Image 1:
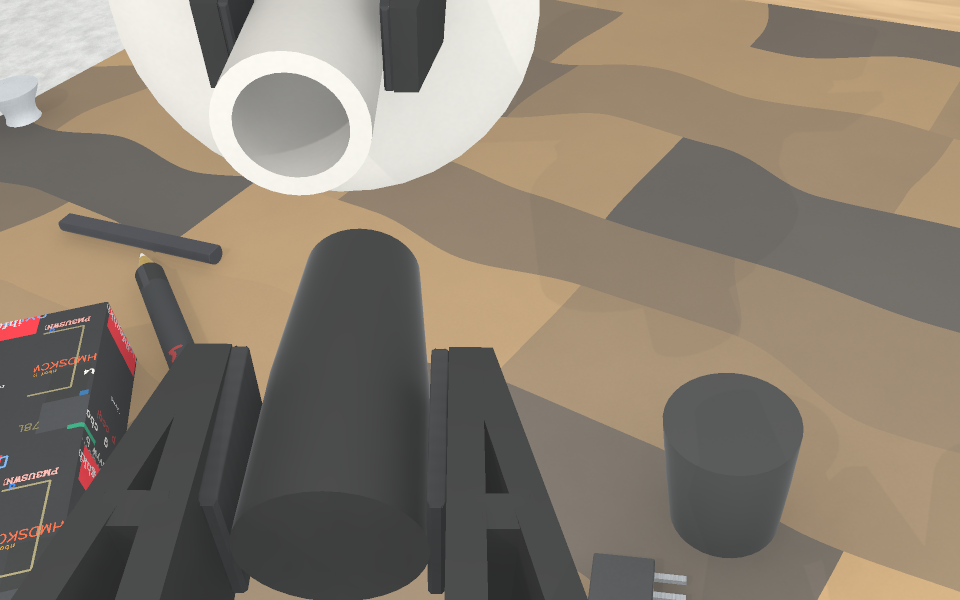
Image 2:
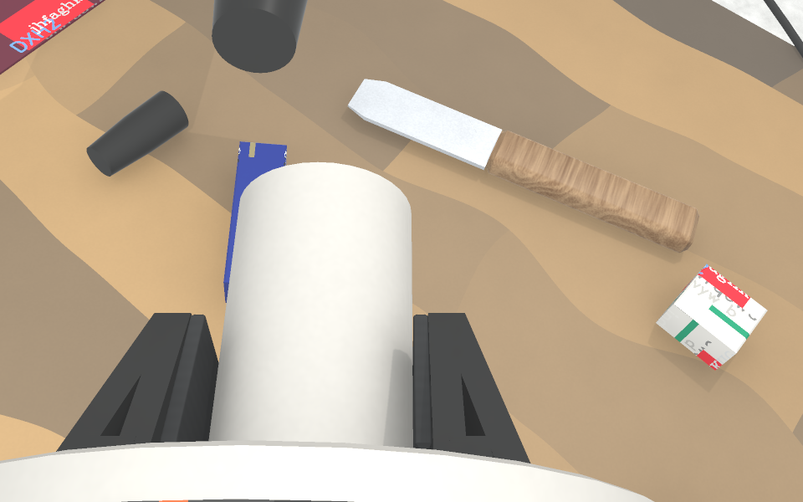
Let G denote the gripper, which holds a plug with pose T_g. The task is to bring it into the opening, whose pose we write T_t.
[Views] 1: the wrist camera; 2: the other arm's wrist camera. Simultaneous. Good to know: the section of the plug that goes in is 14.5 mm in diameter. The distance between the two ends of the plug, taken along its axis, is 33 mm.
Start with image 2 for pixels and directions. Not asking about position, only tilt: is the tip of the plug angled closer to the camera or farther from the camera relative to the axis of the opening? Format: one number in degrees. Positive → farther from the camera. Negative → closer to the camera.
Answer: -3
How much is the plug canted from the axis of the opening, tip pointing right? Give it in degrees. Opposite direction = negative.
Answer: 0
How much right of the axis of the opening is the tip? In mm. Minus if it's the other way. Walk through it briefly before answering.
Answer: Tip at (254, 41), opening at (326, 214)
Gap along the axis ≈ 29.2 mm
Pushed straight in, it lands at (230, 216)
Its miss has a component of 94.7 px left
Scale that way ≈ 8.43 px/mm
Offset = 94.7 / 8.43 = 11.2 mm
Answer: -11.2
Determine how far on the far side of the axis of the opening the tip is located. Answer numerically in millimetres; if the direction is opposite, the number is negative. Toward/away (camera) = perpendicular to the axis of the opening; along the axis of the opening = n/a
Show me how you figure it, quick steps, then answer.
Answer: Image 2: tip at (254, 41), opening at (326, 214)
Image 1: tip at (363, 273), opening at (291, 127)
Let g be the gap along the axis, d the offset away from image 2's camera, and s the offset to the right in image 2
s ≈ -11.2 mm
In image 2 it looks 23.4 mm out along the axis: 0.84 g - 0.55 d - 0.04 s = 23.4
In image 1 it looks 11.9 mm out along the axis: 0.51 g + 0.74 d + 0.44 s = 11.9
Solving: g = 29.1 mm, d = 2.7 mm
Answer: +2.7
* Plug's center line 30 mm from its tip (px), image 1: (334, 521)
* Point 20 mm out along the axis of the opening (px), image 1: (264, 215)
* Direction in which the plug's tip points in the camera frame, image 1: [-0.02, -0.68, 0.74]
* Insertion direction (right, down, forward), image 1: [-0.01, -0.63, 0.77]
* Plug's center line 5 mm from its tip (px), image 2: (257, 18)
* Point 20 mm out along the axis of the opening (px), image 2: (333, 88)
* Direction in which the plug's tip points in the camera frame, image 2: [0.00, 0.83, -0.56]
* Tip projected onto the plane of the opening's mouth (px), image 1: (382, 133)
